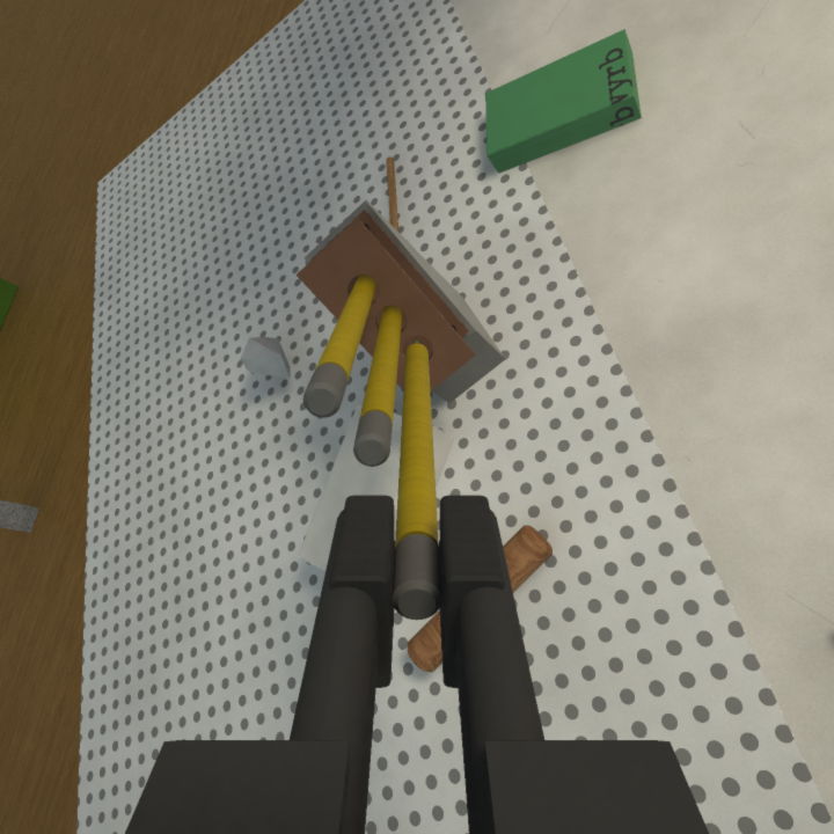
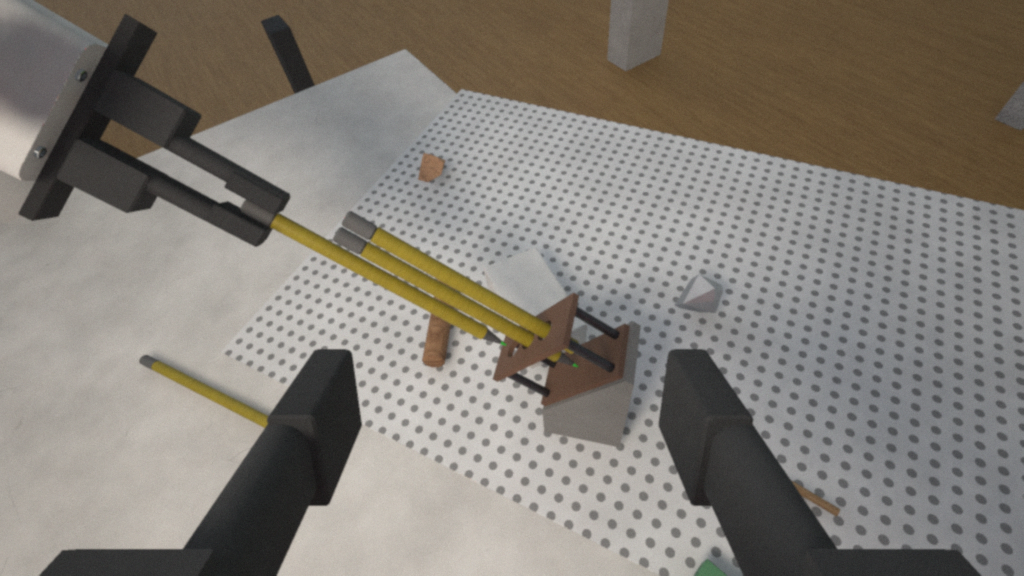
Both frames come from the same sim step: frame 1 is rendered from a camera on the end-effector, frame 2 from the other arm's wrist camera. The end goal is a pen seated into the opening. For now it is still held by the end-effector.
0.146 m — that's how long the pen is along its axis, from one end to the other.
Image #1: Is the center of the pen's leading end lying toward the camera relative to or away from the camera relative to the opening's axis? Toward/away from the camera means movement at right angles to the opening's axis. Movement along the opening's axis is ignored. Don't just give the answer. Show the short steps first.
Image #1: leading end at (416, 342), opening at (417, 350)
Image #2: leading end at (506, 345), opening at (513, 347)
Let g be the gap along the axis, d the offset away from image #1's camera, and s the offset to the right in image #1
s ≈ -0.2 mm
In image #1 it looks -2.9 mm out along the axis: 0.29 g + 0.96 d = -2.9
In image #2 it looks 4.3 mm out along the axis: 0.93 g + 0.37 d + 0.07 s = 4.3
Solving: g = 6.6 mm, d = -5.0 mm
So: toward
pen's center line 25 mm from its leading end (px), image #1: (416, 363)
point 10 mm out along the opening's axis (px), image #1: (417, 358)
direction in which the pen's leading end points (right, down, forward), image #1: [0.00, -0.39, 0.92]
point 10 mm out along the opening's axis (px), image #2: (499, 339)
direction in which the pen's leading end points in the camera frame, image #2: [0.82, 0.48, 0.31]
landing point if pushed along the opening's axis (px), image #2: (516, 350)
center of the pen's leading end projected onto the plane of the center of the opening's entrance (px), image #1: (416, 337)
